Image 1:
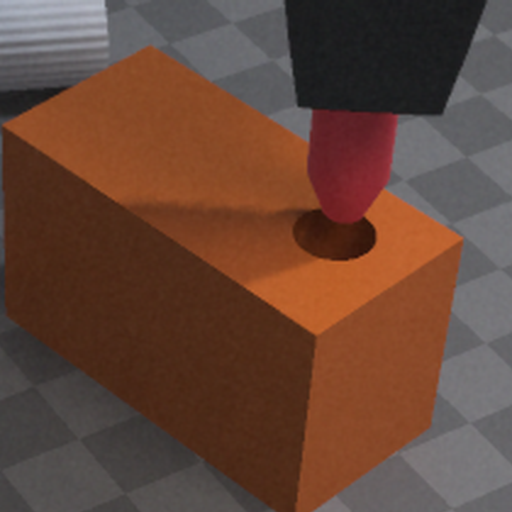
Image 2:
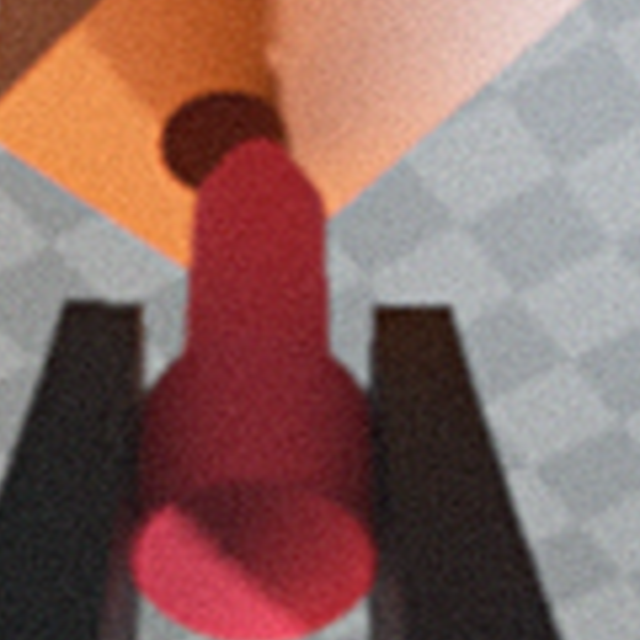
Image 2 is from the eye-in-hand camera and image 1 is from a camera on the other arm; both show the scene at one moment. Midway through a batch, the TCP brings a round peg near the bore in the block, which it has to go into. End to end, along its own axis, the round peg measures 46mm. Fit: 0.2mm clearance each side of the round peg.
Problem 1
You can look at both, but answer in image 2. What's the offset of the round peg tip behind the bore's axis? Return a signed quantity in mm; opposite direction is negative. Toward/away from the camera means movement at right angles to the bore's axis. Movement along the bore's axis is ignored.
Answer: 1
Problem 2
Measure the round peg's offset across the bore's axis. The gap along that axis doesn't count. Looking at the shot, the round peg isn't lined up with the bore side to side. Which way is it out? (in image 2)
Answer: Right
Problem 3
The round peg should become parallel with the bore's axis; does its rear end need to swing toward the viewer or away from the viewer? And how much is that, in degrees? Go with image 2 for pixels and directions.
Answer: 0.6° away
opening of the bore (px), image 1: [334, 233]
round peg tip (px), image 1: [343, 209]
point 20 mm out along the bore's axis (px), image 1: [349, 114]
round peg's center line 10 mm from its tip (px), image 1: [350, 152]
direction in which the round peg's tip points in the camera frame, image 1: [-0.02, 0.61, 0.79]
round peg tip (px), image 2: [259, 167]
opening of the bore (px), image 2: [224, 145]
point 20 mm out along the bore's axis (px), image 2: [232, 291]
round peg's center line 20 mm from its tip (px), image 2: [257, 315]
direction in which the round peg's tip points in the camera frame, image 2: [0.01, -0.56, 0.83]
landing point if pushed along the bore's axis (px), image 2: [258, 154]
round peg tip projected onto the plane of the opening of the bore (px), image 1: [342, 220]
